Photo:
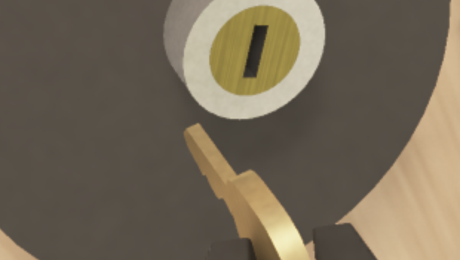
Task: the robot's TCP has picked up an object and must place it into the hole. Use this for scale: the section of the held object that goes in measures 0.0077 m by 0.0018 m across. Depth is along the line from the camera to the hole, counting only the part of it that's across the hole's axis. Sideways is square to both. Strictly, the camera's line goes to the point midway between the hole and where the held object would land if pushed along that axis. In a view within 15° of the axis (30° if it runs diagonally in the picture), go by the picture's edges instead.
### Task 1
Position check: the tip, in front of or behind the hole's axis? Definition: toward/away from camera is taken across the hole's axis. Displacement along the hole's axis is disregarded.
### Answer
behind
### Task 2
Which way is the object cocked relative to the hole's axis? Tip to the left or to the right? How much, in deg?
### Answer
1.3° left
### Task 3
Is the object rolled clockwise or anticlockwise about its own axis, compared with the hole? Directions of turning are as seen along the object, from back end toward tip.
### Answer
anticlockwise
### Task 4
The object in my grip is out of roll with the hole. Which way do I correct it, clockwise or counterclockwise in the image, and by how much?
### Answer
Clockwise, by 25.5°.
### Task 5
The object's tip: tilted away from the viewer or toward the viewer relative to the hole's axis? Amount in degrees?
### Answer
1.2° toward
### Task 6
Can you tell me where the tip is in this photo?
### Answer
(191, 136)
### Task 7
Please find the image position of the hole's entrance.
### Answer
(255, 51)
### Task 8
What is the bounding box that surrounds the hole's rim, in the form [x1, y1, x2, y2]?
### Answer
[242, 24, 268, 78]
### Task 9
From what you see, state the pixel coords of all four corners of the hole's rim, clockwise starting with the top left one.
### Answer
(254, 24), (268, 25), (256, 78), (242, 77)
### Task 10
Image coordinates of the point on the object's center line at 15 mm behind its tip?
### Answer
(233, 196)
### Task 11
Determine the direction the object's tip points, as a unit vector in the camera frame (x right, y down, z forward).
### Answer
[-0.34, -0.59, 0.74]
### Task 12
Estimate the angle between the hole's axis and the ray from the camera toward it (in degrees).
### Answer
34.6
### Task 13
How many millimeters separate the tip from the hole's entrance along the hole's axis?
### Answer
5.3 mm
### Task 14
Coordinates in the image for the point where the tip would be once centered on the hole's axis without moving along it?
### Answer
(269, 68)
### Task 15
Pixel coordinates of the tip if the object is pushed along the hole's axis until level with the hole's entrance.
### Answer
(179, 118)
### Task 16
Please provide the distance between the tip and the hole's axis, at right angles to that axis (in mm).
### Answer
14.1
